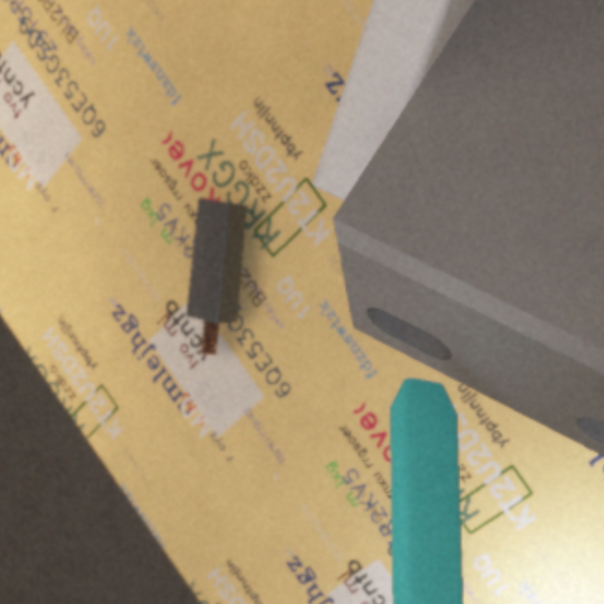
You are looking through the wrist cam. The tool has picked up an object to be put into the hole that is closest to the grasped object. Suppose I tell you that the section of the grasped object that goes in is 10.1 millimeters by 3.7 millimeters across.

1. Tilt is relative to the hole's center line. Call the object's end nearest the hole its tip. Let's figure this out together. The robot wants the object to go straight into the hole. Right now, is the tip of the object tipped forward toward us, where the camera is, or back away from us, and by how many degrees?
Back away from us, 5 degrees.
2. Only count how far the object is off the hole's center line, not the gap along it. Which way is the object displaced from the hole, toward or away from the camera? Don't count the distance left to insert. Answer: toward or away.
toward
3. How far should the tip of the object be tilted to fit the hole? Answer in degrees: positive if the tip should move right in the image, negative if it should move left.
+30°
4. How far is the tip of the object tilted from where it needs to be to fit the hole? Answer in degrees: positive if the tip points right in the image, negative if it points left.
-30°
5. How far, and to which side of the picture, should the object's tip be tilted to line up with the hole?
30° to the right
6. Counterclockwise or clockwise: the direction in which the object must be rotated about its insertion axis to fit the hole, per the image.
counterclockwise
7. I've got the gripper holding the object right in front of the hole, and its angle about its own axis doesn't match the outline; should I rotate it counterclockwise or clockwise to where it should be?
Rotate it 32° counterclockwise.
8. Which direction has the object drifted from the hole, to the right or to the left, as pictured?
It has drifted to the right.
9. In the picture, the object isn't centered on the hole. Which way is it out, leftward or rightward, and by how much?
Rightward, 5.2 mm
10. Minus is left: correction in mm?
-5.2 mm
